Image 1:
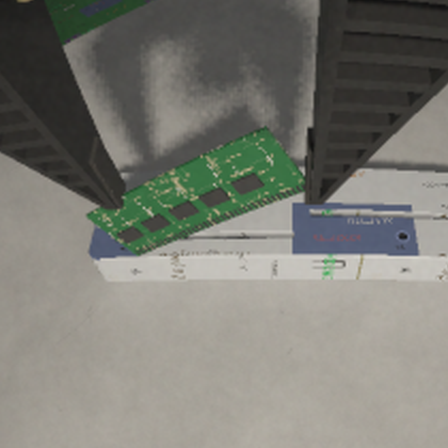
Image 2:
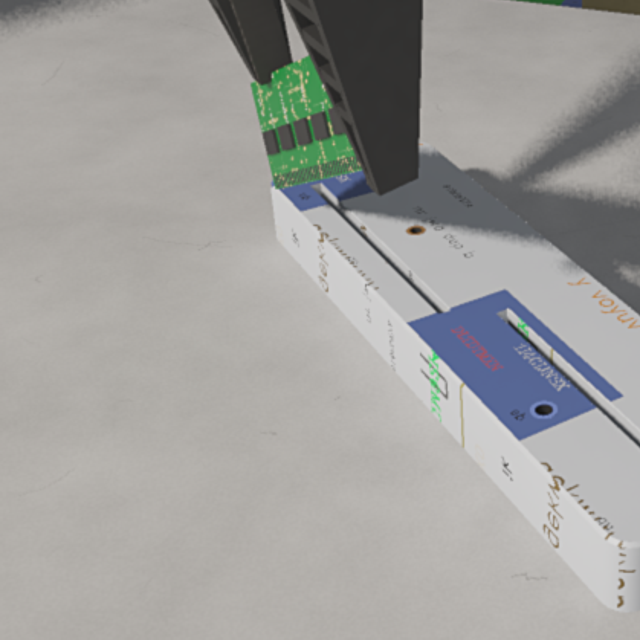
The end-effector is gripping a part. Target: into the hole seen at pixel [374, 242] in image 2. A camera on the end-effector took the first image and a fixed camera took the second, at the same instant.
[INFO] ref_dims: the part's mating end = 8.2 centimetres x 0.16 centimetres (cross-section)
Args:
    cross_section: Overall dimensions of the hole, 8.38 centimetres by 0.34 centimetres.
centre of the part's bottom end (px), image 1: x=215, y=223
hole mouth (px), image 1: x=201, y=235
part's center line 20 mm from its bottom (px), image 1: x=183, y=193
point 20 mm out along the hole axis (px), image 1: x=194, y=208
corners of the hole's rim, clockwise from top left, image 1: x=115, y=235, x=293, y=231, x=293, y=237, x=114, y=241
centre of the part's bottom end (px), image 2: x=325, y=178
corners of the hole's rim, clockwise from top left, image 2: x=310, y=185, x=321, y=182, x=449, y=309, x=438, y=313
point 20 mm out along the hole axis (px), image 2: x=370, y=181
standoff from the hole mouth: 0.0312 m
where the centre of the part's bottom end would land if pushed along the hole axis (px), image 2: x=335, y=279
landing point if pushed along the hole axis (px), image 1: x=224, y=267

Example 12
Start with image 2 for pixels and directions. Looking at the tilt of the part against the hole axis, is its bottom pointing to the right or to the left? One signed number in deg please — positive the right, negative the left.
8

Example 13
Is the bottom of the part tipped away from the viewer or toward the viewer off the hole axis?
toward

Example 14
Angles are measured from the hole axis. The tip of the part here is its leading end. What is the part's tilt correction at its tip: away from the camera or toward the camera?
The tip needs 28° away from the camera.

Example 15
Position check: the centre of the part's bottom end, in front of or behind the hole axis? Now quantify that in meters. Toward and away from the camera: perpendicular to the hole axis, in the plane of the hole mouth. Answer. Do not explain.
0.0174 m in front

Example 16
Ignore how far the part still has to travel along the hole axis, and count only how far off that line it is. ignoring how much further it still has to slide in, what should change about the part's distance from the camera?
make it farther
